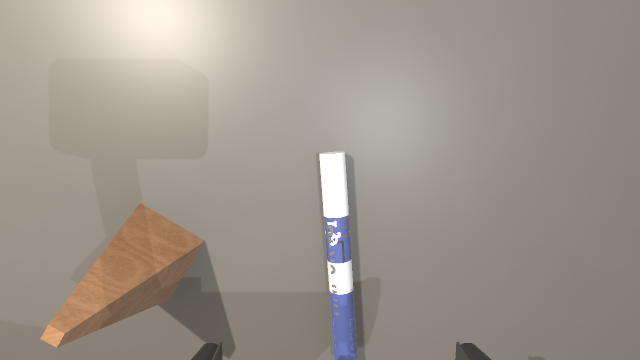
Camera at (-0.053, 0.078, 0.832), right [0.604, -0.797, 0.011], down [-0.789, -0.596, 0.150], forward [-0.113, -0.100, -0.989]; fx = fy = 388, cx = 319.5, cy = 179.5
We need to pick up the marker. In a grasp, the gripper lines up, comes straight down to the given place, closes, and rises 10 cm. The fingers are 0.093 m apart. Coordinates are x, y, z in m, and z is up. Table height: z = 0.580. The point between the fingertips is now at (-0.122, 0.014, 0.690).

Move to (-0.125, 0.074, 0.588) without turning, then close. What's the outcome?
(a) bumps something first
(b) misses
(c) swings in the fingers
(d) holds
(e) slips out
a

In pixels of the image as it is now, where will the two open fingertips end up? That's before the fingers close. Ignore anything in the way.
(180, 213) and (325, 214)

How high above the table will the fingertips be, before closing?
0.008 m

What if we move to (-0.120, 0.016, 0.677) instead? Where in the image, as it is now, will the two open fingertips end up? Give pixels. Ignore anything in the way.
(227, 333) and (442, 333)

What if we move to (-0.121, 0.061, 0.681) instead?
(135, 278) and (362, 279)

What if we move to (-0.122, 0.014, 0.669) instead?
(233, 328) and (439, 328)
